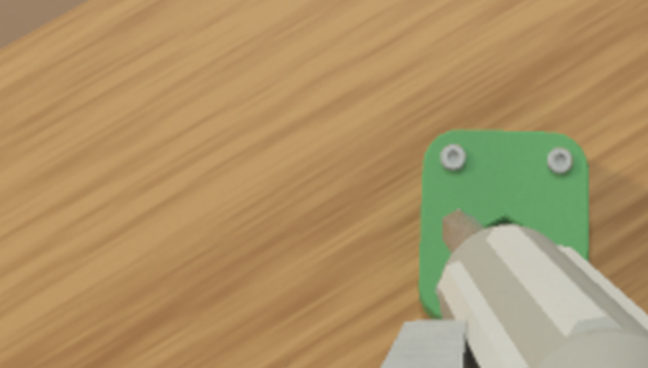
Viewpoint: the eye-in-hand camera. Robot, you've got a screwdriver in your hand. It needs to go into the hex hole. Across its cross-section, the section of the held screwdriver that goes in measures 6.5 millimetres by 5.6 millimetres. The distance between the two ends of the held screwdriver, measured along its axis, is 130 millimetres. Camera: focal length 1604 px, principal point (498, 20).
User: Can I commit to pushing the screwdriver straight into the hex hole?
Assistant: Not yet. Tilt the screwdriver's top 4° to the left and 16° toward the top of the picture, pivoting on its lower end. Turn it 3° clockwise, as seen from its top. Shift the screwdriver 9.3 mm to the right and 2.1 mm toward the top of the picture. Then guide it straight in.
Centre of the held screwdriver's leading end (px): (458, 227)
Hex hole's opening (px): (505, 238)
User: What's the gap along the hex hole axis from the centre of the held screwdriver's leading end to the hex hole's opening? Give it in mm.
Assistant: Unclear when looking along the axis: about 16 to 46 mm. A side view would help.
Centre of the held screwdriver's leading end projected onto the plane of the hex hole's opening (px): (453, 249)
